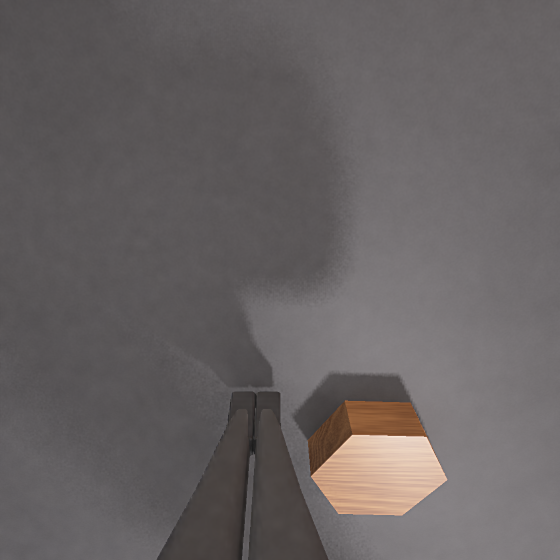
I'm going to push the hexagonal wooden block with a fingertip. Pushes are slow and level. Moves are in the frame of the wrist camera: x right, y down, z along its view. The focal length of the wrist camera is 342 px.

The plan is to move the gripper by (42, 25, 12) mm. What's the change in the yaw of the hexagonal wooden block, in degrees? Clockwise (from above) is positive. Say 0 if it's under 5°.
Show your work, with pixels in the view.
The push goes from (256, 400) to (353, 446).
In the view, it goes mostly right.
The center of mass is at (374, 459). Projected to the push's height, it's at (372, 455).
The push's line passes through the center of mass.
Pushing right, through the center of mass, slides it with almost no turn.
Answer: 0

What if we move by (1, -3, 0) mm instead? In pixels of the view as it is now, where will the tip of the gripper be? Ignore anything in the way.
(260, 393)

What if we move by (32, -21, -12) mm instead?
(341, 355)

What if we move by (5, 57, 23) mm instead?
(270, 503)
